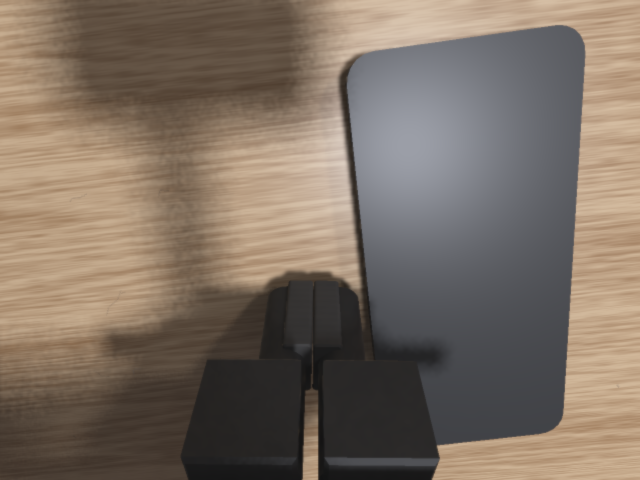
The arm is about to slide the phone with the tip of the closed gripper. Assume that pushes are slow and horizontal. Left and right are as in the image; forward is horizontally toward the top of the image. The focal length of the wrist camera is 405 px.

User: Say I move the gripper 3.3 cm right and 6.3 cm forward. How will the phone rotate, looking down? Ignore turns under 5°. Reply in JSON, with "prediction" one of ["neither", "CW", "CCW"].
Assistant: {"prediction": "CW"}
